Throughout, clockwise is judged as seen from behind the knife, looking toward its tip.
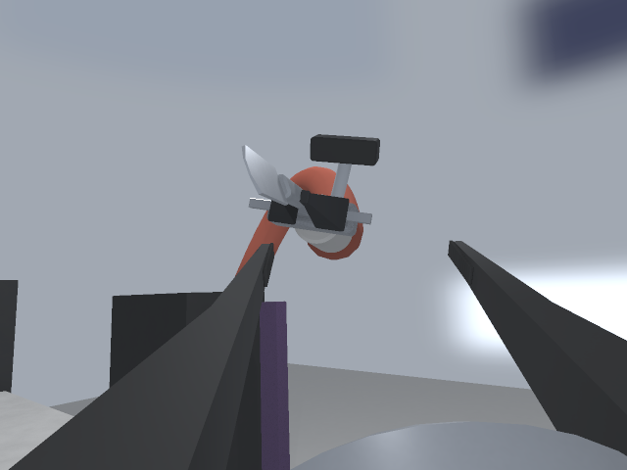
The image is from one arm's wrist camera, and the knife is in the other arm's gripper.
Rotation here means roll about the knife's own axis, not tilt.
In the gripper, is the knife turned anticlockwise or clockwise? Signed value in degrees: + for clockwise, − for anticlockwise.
28.3

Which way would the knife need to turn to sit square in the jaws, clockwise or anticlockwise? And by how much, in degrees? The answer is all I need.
28.3° anticlockwise
